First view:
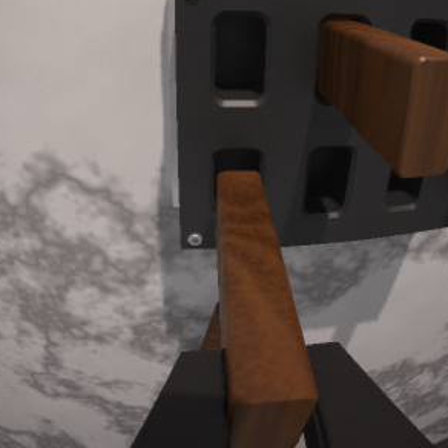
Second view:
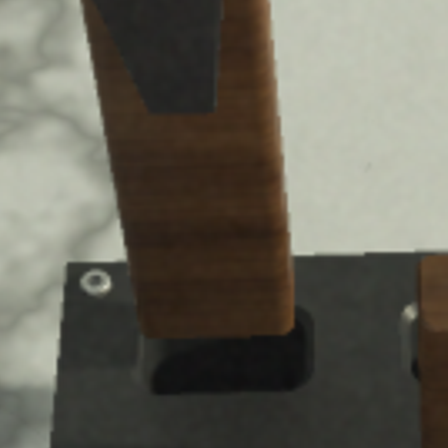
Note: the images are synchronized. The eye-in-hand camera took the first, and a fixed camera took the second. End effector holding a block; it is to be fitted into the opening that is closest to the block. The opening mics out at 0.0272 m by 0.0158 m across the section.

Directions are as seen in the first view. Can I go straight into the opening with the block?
Yes. It's lined up and straight, so slide it straight in.
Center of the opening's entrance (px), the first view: (236, 187)
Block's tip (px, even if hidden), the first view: (237, 204)
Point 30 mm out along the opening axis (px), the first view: (245, 241)
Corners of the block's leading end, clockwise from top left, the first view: (218, 172), (258, 171), (254, 233), (217, 234)
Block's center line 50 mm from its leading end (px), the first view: (254, 323)
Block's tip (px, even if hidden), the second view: (217, 306)
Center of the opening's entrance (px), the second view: (223, 349)
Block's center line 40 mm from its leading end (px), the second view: (195, 139)
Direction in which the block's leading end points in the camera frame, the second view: [0.01, 0.62, 0.78]
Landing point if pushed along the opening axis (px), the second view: (223, 345)
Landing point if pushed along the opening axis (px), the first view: (234, 187)
